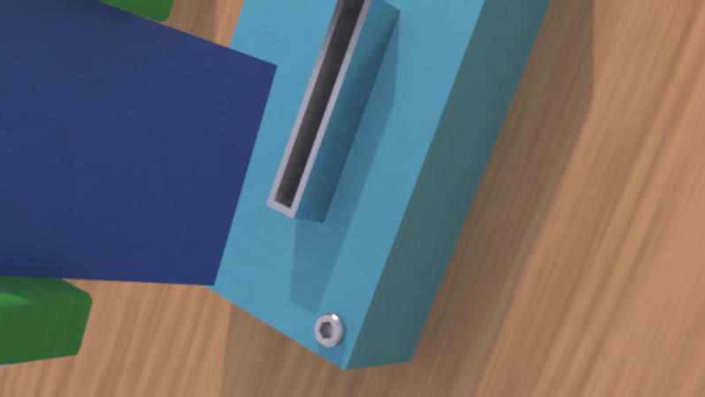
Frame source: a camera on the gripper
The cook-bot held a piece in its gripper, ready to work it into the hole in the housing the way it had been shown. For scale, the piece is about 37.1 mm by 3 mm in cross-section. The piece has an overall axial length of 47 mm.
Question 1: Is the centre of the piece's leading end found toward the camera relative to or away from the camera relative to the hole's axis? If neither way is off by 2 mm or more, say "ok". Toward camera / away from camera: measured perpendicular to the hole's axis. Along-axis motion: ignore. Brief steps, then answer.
Leading end at (240, 175), hole at (318, 102)
Gap along the axis ≈ 13.1 mm
Pushed straight in, it lands at (293, 186)
Its miss has a component of 2.2 px away from the camera
Scale that way ≈ 4.44 px/mm
Offset = 2.2 / 4.44 = 0.5 mm
=> ok

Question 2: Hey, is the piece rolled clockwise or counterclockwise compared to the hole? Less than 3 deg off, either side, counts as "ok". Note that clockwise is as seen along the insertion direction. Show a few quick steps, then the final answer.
Across its leading end, its midline runs from (209, 282) to (272, 63)
Matched to the hole, that would run from (207, 281) to (275, 64)
So it's rolled about 2° counterclockwise
=> ok

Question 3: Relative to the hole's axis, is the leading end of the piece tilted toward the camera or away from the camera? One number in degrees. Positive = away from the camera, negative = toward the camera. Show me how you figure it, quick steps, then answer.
If it were straight, the piece would be seen about 44° from end-on
It's seen about 52° from end-on
Its tail end leans 52 - 44 = 8° away from the camera, so its leading end points toward the camera
=> -8
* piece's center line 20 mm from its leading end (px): (124, 153)
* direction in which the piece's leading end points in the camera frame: [0.58, 0.07, 0.81]
